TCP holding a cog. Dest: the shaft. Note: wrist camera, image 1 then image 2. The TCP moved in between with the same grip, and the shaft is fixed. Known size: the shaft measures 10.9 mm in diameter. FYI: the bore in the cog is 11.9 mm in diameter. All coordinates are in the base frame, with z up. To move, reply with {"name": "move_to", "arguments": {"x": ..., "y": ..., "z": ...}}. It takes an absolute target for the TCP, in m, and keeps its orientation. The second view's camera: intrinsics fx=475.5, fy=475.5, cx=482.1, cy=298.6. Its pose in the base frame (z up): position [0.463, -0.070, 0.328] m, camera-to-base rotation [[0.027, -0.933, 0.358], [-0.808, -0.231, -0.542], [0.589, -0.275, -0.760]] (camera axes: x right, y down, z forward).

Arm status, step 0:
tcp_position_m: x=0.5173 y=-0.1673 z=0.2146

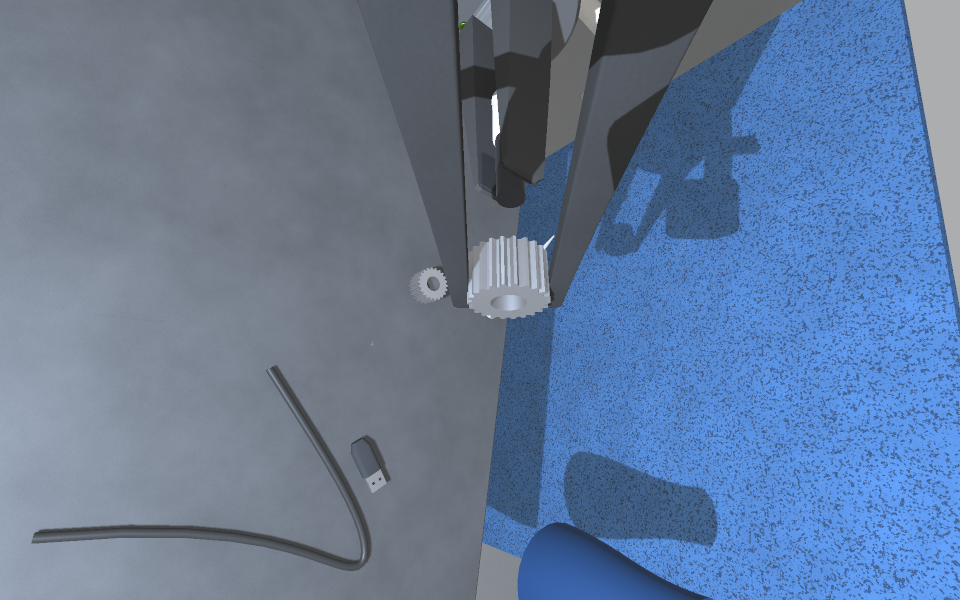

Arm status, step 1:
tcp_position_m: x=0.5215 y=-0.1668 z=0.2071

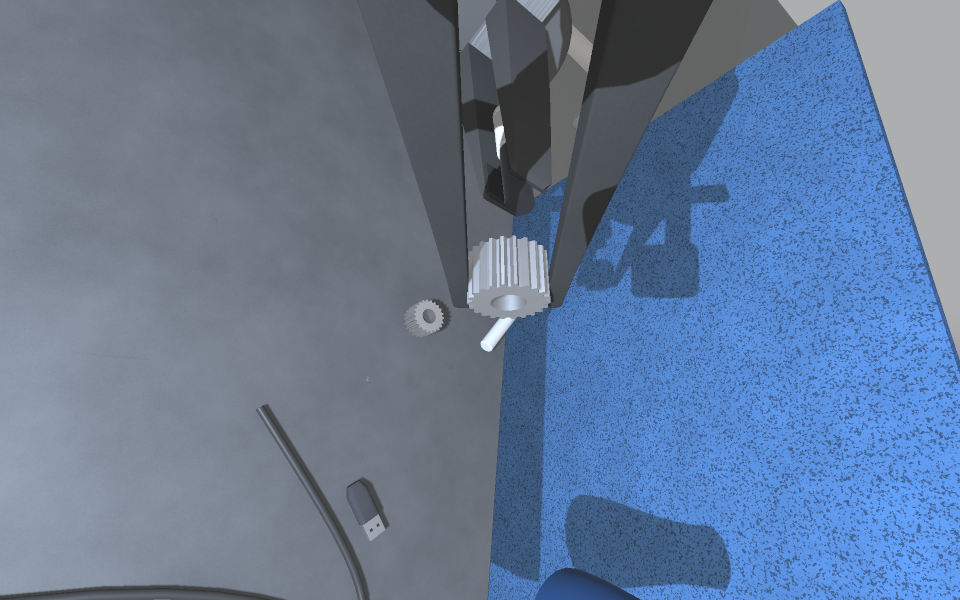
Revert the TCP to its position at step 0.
{"name": "move_to", "arguments": {"x": 0.5173, "y": -0.1673, "z": 0.2146}}
